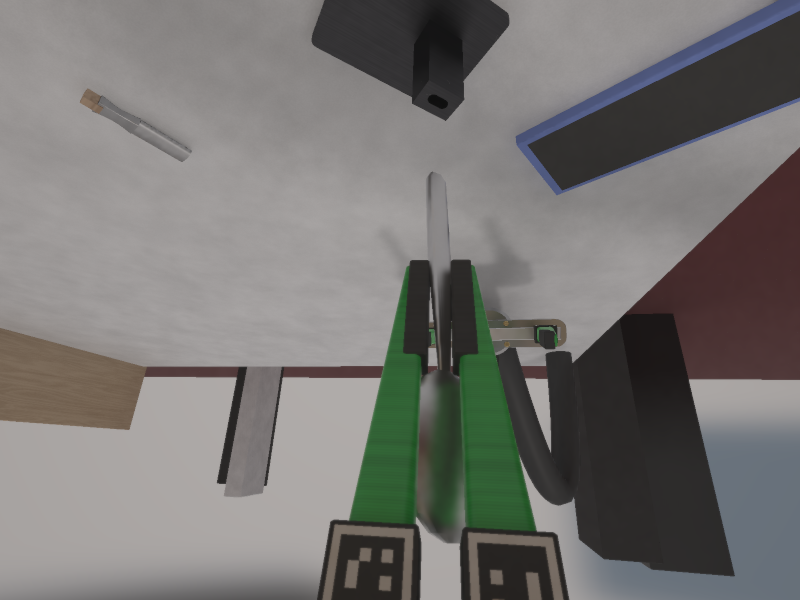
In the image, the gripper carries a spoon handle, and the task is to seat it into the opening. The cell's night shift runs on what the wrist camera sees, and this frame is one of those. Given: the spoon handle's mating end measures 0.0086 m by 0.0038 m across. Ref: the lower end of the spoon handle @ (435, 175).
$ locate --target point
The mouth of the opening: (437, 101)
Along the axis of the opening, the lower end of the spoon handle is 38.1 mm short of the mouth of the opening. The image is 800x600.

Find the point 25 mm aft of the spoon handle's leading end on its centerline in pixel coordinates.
(437, 221)

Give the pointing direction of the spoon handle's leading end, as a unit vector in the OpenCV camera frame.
[0.02, -0.85, 0.53]

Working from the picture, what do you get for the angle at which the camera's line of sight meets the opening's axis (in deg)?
41

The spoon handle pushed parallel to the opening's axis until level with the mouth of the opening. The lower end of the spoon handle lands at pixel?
(435, 104)

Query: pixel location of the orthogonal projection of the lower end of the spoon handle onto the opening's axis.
(437, 173)

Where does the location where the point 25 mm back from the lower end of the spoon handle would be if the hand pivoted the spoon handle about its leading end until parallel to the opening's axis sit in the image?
(435, 229)

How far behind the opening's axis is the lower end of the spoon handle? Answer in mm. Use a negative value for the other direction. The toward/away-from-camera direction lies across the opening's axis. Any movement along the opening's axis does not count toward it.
+1.2

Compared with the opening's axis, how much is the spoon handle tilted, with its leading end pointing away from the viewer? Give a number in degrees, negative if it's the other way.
+11

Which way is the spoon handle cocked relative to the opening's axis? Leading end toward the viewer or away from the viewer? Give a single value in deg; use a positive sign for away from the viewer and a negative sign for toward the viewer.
+11

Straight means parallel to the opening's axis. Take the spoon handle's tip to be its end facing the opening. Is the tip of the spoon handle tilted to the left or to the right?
The tip is tilted to the left.

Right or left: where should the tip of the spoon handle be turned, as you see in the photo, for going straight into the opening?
right

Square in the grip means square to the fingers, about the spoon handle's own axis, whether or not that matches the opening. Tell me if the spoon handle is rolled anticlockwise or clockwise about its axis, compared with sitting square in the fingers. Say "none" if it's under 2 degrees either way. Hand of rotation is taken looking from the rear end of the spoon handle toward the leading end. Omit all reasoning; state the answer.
Clockwise

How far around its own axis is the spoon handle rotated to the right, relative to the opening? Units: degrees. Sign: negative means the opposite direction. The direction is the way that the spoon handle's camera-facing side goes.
-6
